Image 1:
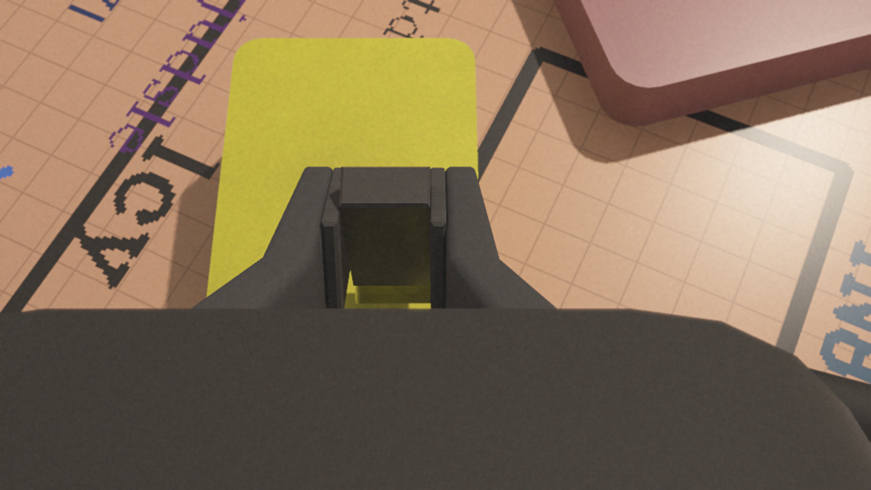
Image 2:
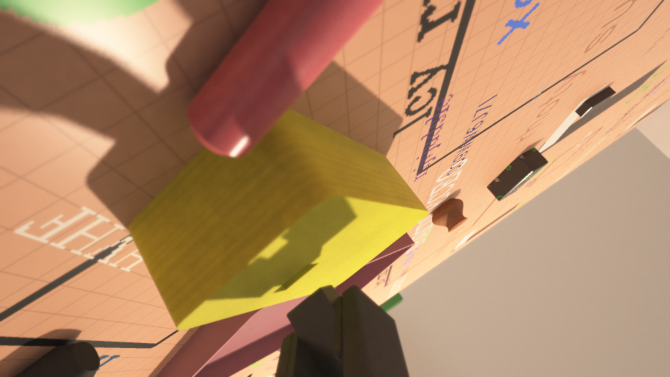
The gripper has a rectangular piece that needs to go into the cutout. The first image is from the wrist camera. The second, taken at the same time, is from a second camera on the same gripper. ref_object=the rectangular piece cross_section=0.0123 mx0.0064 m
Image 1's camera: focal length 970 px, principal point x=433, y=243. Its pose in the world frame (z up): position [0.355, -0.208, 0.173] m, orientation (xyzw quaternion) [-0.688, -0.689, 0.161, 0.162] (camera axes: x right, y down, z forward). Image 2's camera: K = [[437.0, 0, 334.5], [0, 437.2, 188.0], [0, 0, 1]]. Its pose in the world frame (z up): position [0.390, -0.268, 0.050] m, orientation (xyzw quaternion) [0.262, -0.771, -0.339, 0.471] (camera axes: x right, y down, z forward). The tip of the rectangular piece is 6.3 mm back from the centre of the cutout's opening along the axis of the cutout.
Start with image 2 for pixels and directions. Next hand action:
It's lined up and straight, so slide it straight in.
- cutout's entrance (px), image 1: x=393, y=284
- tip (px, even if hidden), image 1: x=392, y=268
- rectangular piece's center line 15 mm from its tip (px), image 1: x=388, y=225
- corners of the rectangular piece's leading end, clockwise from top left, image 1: x=357, y=253, x=428, y=253, x=428, y=284, x=356, y=284
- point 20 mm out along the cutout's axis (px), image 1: x=388, y=229
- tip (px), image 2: x=308, y=298
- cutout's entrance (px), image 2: x=295, y=277
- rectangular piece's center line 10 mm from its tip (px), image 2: x=330, y=333
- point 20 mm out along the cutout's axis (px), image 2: x=338, y=346
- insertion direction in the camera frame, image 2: [-0.55, -0.77, 0.33]
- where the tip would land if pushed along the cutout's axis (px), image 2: x=295, y=278
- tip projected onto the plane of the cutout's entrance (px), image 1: x=393, y=284

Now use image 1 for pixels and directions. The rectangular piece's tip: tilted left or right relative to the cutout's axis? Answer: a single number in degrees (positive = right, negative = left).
0
